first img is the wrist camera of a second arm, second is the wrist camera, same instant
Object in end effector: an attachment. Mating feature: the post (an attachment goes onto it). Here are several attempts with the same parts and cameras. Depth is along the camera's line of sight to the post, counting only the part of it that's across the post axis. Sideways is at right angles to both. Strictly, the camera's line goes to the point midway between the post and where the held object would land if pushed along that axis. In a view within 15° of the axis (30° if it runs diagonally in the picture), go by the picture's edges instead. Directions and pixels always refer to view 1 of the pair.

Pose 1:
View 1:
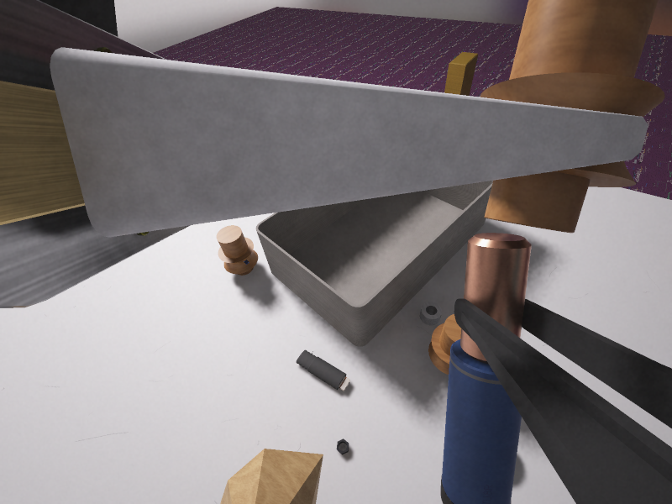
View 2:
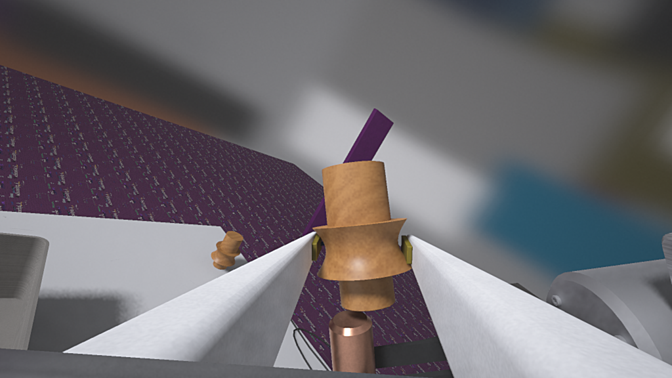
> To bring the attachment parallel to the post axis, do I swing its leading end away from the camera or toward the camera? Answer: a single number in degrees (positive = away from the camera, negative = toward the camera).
7

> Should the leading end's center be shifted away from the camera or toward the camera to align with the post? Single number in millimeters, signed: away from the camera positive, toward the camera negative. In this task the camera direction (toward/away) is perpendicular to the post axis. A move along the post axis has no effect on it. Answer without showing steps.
6

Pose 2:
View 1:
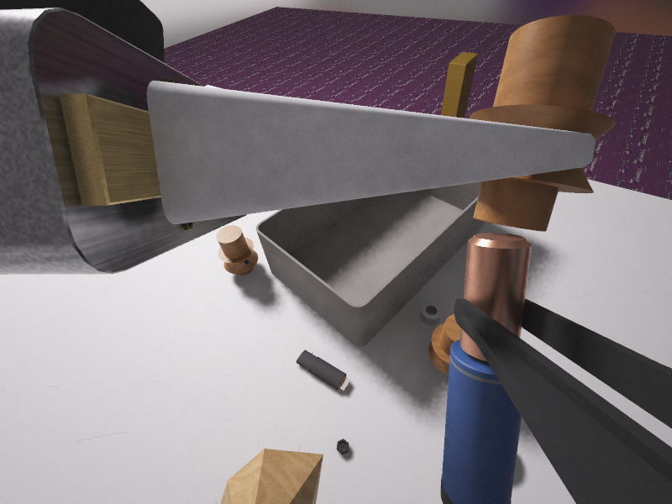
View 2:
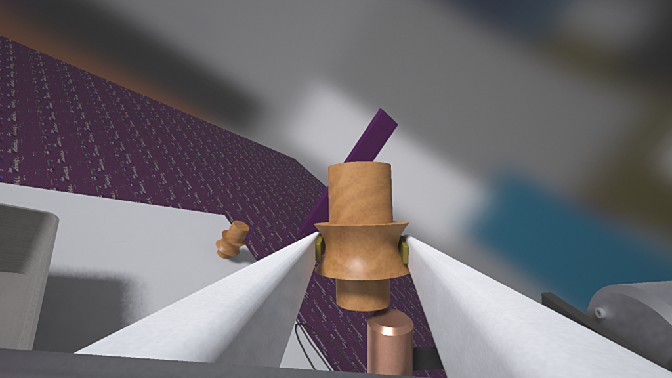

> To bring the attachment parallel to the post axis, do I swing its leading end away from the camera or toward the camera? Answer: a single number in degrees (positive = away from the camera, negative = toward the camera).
6

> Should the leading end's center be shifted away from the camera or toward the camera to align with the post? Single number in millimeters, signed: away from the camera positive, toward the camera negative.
-14
